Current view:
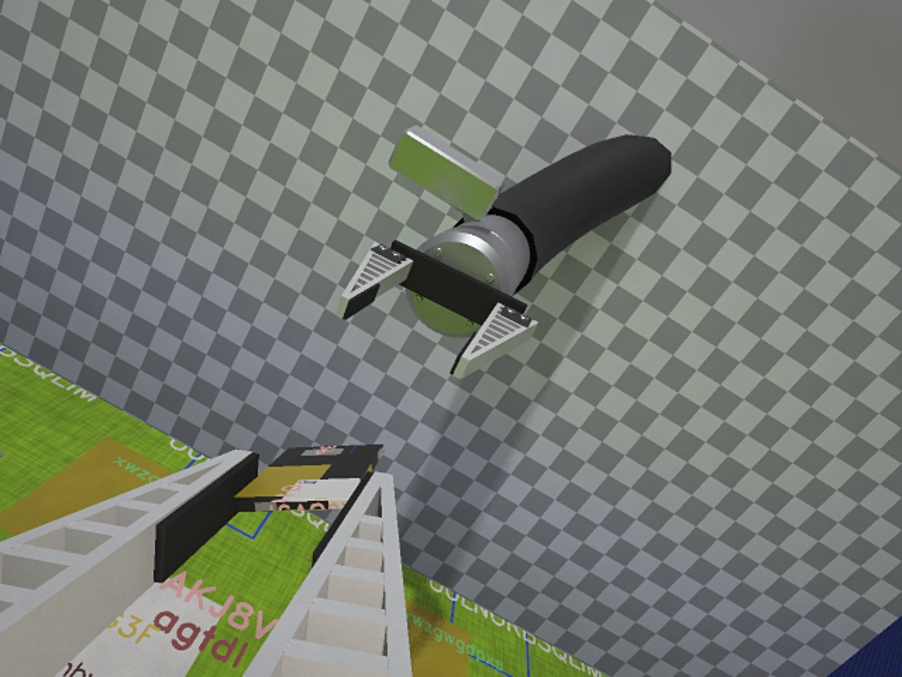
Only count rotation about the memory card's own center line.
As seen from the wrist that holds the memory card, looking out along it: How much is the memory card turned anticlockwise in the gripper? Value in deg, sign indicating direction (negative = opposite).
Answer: 11
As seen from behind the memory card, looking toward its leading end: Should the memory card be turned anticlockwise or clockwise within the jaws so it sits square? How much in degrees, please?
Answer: 11° clockwise
